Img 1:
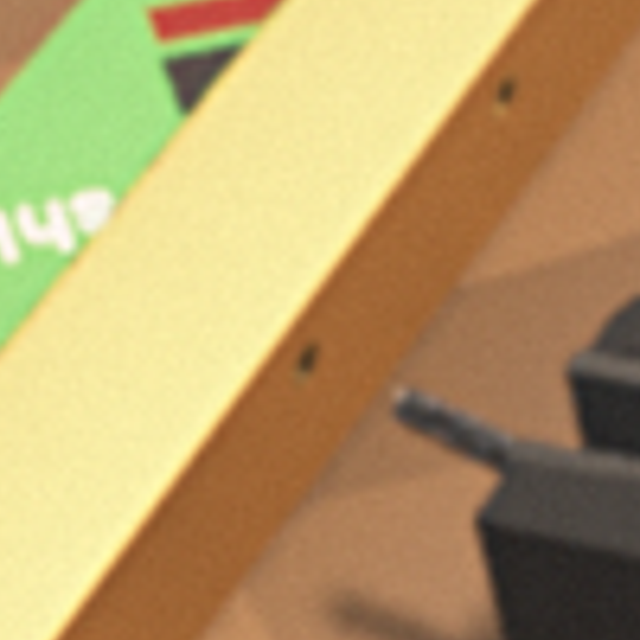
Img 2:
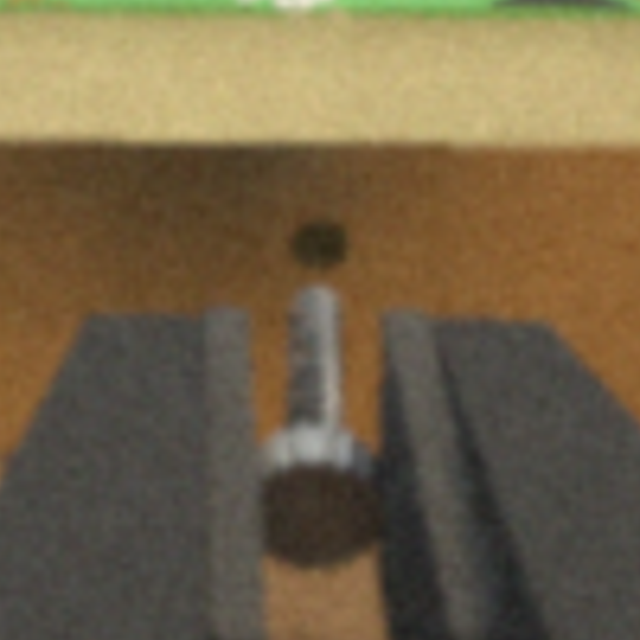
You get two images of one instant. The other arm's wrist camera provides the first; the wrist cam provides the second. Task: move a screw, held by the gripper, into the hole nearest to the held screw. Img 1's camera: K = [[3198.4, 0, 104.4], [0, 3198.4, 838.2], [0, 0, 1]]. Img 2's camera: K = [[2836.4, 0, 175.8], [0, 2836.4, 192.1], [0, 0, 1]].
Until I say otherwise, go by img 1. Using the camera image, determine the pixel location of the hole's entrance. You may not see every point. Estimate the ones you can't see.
(305, 364)

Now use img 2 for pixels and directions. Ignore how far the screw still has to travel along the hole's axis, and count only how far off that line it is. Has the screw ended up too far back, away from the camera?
No

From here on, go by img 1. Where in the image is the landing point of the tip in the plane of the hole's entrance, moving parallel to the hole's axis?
(302, 363)

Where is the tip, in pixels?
(401, 404)

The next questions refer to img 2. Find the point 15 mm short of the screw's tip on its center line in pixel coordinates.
(314, 478)

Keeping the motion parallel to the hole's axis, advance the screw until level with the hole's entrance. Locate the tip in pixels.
(310, 235)

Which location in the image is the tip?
(315, 309)

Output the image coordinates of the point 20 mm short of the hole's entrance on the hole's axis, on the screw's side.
(333, 447)

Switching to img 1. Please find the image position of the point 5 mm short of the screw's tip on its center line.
(463, 434)

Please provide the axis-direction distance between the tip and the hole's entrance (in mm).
8 mm

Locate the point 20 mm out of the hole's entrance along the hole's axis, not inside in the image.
(560, 470)

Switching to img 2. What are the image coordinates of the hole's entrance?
(320, 245)
